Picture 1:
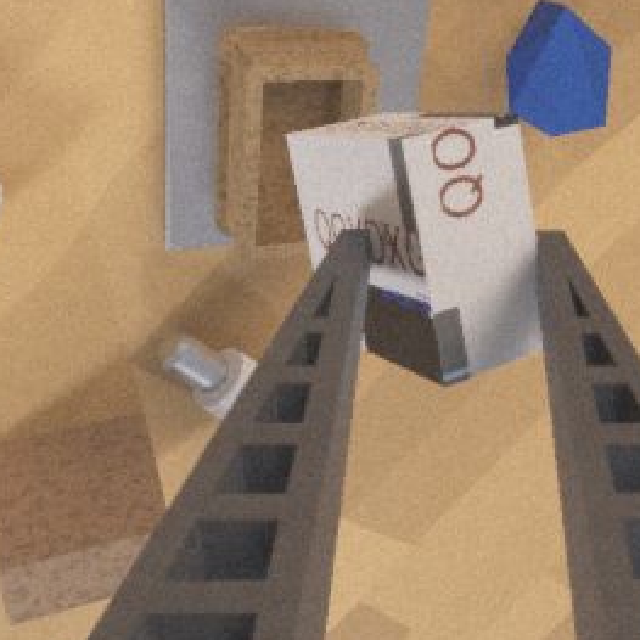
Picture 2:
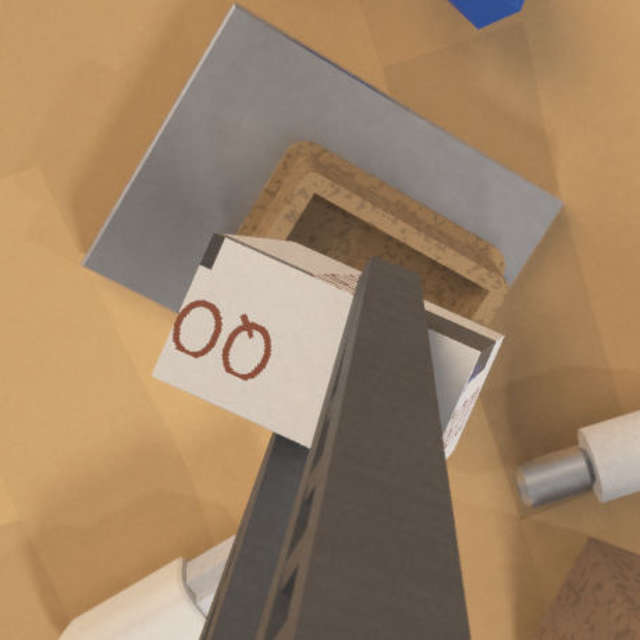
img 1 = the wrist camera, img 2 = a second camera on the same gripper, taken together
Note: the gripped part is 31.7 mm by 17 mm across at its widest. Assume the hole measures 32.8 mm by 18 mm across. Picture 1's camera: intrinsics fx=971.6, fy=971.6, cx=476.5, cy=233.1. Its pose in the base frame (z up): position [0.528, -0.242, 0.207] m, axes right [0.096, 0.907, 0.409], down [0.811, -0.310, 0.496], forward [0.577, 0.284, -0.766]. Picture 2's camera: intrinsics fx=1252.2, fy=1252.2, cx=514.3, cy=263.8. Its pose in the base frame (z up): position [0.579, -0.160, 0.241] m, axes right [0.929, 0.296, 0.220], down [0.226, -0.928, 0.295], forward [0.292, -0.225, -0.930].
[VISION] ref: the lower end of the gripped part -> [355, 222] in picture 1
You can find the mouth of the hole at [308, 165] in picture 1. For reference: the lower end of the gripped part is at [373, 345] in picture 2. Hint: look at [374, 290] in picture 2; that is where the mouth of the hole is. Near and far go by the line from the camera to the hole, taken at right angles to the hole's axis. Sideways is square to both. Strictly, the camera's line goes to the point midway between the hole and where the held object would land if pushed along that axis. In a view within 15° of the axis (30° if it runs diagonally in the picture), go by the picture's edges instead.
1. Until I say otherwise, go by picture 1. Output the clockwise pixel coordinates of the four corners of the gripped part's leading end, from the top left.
[285, 134], [384, 113], [418, 301], [326, 332]
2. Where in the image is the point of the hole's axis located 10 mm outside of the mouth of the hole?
[324, 190]
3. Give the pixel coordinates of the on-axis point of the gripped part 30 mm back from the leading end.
[453, 243]
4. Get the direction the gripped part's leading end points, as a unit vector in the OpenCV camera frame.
[-0.54, -0.10, 0.84]
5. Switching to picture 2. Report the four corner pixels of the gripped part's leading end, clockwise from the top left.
[294, 242], [504, 335], [454, 449], [245, 354]
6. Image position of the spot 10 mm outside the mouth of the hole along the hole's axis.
[382, 311]
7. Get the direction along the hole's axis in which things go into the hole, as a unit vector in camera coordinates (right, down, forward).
[-0.22, -0.30, 0.93]
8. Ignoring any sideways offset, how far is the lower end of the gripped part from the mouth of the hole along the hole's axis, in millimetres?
28 mm
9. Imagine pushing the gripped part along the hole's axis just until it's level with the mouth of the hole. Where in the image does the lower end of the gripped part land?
[353, 282]
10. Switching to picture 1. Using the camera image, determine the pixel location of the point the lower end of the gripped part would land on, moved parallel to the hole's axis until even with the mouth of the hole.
[307, 147]
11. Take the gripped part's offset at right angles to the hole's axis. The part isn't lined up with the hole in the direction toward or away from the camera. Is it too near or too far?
Too near
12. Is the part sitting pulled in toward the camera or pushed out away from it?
Pulled in toward the camera, 3 mm.
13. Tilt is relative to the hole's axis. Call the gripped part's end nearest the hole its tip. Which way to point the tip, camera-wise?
Toward the camera.
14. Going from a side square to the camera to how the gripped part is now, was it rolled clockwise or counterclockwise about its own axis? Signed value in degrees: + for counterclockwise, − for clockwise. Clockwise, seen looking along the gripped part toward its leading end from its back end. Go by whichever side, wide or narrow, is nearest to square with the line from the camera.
25
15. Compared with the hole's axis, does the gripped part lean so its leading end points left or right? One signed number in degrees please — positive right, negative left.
-18
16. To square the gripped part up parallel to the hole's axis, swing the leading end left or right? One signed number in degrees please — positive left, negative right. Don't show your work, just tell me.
-18
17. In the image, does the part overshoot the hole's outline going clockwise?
No.
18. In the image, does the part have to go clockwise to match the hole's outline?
Yes.
